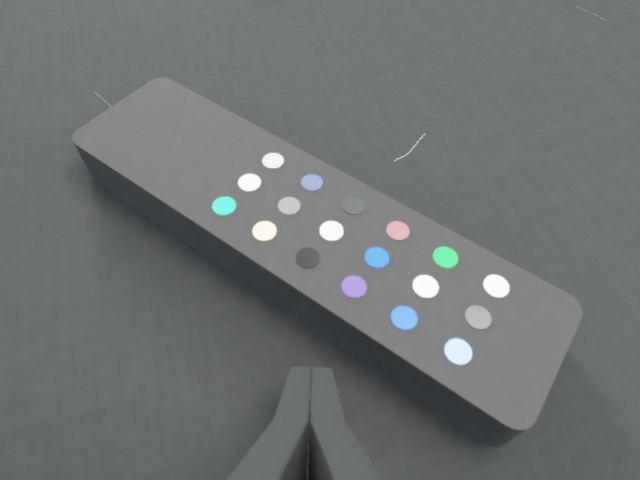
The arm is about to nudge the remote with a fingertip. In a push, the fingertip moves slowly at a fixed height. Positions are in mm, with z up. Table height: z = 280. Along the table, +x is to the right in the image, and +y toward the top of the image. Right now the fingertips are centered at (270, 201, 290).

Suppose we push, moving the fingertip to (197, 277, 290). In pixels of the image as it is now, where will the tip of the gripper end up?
(97, 171)

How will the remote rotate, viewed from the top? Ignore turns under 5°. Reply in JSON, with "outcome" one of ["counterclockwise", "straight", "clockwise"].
{"outcome": "straight"}

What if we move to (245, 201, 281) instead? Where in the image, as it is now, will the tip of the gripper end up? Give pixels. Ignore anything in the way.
(216, 406)

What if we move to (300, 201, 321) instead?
(455, 353)
